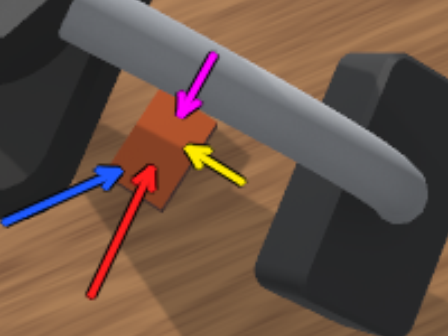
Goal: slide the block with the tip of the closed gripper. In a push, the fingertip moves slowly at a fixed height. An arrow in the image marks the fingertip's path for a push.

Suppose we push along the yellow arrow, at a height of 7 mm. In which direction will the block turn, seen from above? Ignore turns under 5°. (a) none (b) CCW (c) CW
b
